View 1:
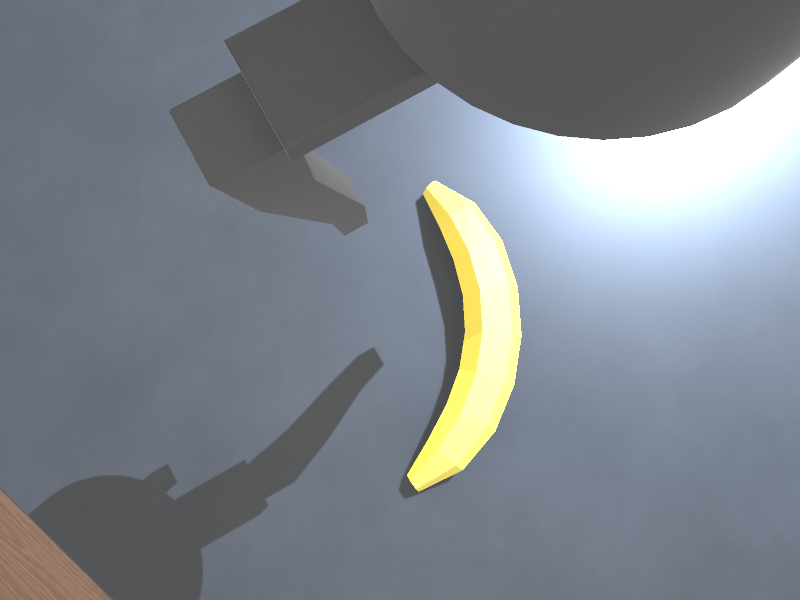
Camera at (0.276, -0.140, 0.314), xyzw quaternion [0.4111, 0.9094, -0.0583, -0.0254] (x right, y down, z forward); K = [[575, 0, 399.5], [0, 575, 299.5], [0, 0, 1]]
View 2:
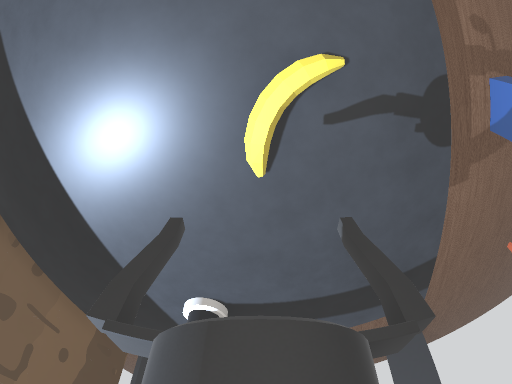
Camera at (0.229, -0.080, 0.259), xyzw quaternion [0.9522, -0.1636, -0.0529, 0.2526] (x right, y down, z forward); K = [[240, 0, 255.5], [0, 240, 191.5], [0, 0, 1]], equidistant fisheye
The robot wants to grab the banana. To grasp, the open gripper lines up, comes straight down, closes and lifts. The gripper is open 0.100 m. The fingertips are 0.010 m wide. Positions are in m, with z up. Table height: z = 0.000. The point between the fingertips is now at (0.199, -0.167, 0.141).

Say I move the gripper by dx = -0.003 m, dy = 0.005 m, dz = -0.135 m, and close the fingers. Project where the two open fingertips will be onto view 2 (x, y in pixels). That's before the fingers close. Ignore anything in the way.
(212, 148) and (301, 147)

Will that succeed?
Yes

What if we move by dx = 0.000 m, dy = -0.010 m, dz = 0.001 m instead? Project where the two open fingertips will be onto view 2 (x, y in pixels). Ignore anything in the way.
(190, 235) and (340, 235)

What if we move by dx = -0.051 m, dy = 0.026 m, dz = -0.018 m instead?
(120, 198) and (250, 199)

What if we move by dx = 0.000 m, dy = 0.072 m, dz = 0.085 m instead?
(7, 203) and (396, 208)

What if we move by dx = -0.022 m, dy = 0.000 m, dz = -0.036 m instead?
(173, 202) and (298, 203)

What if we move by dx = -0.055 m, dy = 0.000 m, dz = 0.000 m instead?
(125, 239) and (258, 245)

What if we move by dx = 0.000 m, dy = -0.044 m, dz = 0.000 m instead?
(213, 267) and (345, 265)

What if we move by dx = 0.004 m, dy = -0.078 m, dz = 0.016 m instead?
(234, 308) and (357, 303)

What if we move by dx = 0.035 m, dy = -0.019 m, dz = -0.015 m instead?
(245, 219) and (379, 217)
